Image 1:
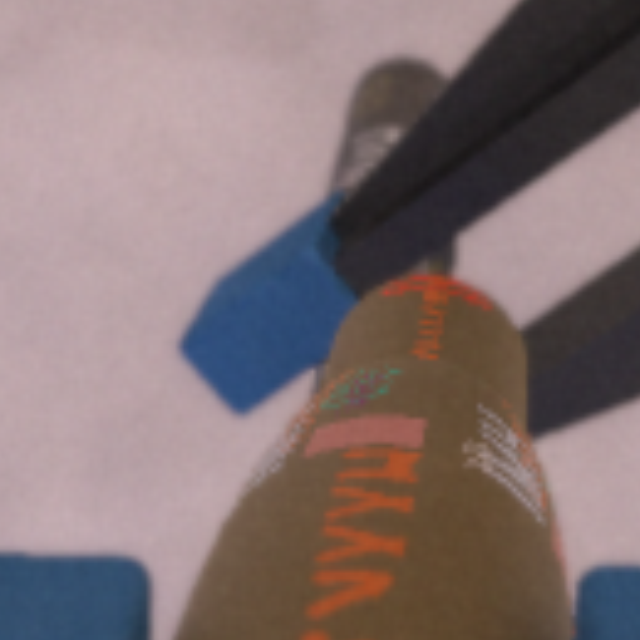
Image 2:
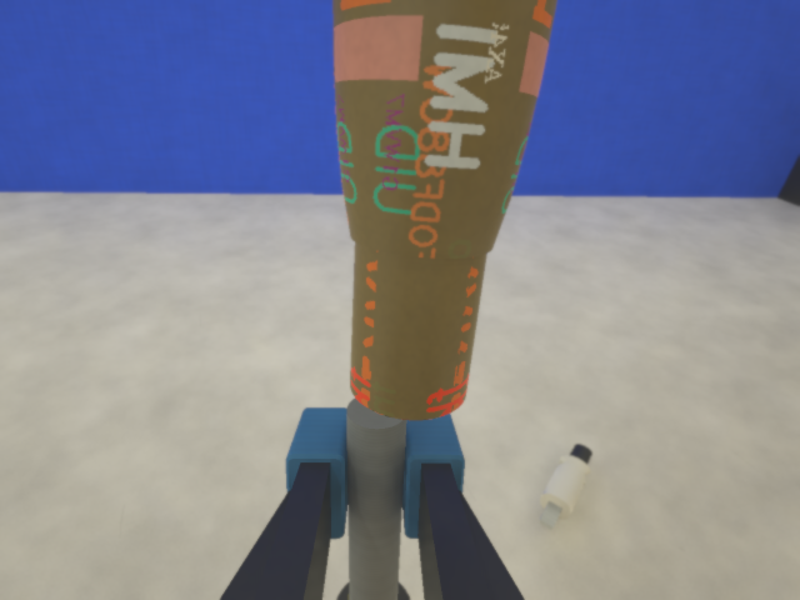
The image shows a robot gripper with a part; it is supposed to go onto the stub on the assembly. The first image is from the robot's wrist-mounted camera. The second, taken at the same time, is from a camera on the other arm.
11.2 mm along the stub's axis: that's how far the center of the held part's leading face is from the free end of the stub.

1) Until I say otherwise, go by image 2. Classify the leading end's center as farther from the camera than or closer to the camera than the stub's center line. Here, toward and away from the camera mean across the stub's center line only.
closer

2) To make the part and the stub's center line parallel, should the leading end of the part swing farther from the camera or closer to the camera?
farther

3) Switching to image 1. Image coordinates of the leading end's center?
(429, 367)

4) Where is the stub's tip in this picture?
(361, 427)

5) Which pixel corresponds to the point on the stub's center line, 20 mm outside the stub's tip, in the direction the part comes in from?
(346, 539)

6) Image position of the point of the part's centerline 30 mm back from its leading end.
(396, 551)

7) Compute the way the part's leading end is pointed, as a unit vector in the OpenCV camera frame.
[0.06, -0.22, 0.97]

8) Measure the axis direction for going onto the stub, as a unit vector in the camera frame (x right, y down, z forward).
[0.02, -0.23, 0.97]

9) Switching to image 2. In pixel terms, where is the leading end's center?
(408, 386)

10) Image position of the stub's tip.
(376, 409)

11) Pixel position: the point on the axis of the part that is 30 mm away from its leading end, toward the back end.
(431, 131)

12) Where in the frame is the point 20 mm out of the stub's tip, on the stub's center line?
(379, 291)

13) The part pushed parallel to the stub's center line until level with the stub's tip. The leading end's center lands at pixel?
(404, 456)

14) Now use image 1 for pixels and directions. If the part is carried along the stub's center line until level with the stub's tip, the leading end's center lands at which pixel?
(431, 317)
